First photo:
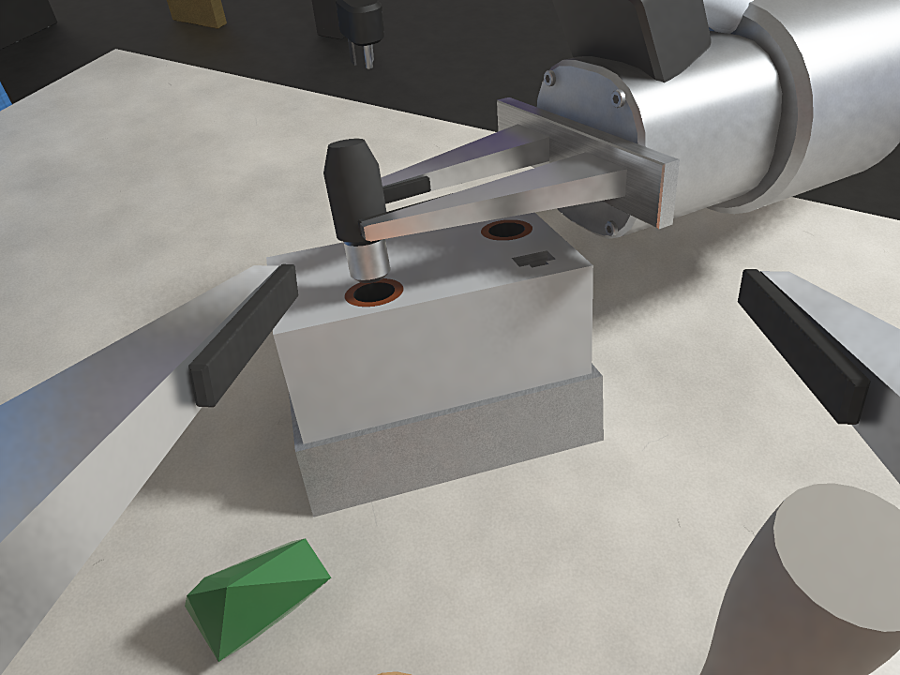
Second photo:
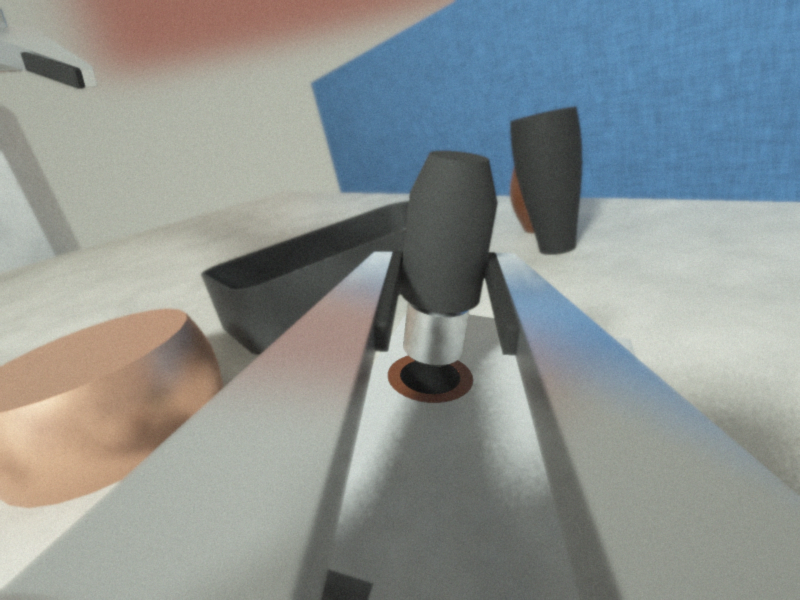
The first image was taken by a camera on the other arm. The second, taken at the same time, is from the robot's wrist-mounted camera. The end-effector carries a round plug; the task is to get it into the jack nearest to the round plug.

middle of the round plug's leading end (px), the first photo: [371, 277]
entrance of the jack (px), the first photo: [374, 292]
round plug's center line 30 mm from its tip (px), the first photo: [352, 177]
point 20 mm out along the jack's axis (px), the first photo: [363, 230]
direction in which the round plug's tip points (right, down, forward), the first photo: [0.12, 0.87, 0.47]
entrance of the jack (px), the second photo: [430, 375]
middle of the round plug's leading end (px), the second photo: [431, 355]
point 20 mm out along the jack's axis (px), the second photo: [435, 288]
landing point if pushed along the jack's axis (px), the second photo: [430, 375]
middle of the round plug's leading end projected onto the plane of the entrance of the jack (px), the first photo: [374, 292]
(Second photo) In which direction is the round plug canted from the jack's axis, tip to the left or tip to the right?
left
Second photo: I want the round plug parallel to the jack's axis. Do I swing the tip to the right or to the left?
right
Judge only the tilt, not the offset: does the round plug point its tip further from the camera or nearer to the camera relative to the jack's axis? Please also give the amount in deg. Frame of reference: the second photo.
further, 1°
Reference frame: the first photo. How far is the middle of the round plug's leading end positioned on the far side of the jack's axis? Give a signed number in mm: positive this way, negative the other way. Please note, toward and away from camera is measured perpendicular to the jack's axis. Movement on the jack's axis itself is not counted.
0.0
